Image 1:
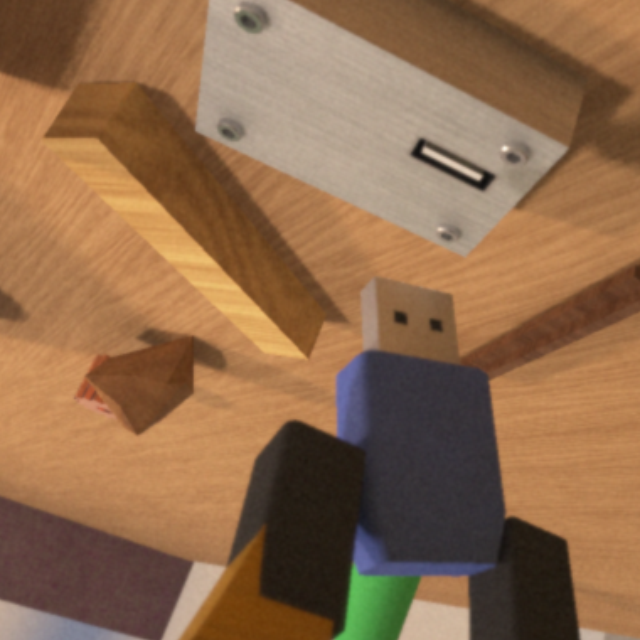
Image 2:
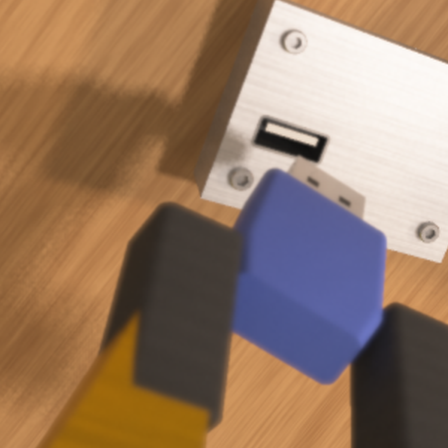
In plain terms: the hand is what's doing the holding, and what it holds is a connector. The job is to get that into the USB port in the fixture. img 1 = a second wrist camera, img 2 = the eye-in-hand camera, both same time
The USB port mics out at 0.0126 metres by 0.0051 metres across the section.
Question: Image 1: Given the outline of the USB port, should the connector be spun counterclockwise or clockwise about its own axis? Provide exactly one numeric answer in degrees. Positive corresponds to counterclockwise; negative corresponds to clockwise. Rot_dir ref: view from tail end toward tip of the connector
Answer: 9.6
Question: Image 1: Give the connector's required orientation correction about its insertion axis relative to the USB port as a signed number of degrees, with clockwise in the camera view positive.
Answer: -9.6°
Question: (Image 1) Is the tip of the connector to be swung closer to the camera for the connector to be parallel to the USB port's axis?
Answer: yes
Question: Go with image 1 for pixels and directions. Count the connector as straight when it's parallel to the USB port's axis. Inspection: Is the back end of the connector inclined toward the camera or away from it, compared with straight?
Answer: The back end is inclined 6.6° toward the camera.
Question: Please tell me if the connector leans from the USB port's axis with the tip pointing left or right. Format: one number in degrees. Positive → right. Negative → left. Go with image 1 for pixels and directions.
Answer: -20.2
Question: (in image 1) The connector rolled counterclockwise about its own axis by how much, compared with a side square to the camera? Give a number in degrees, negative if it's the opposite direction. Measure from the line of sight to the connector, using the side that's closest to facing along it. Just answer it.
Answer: -31.3
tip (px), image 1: (407, 292)
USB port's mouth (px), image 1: (453, 165)
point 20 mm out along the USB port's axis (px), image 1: (413, 278)
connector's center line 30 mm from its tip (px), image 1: (424, 512)
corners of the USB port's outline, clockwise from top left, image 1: (420, 136), (497, 175), (483, 192), (409, 155)
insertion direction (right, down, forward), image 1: [0.27, -0.87, 0.42]
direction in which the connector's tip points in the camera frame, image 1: [-0.10, -0.88, 0.46]
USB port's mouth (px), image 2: (291, 140)
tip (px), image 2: (324, 187)
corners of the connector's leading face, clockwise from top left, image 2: (298, 154), (366, 197), (350, 219), (282, 177)
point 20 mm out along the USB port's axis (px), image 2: (319, 181)
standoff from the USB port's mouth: 22.3 mm
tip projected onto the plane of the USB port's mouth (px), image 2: (292, 141)
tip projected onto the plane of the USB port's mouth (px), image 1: (452, 164)
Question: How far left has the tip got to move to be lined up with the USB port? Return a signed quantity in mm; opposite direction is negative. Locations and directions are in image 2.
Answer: 0.2
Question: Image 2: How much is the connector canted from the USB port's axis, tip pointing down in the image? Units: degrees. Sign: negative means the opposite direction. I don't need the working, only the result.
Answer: -1.8
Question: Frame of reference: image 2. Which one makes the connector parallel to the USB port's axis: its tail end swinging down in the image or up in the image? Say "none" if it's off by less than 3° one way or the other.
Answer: none
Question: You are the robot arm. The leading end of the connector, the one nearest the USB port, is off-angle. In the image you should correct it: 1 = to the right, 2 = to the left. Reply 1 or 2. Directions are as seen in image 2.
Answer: 2
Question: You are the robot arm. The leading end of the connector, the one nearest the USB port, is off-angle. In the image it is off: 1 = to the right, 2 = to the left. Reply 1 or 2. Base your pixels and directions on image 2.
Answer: 1
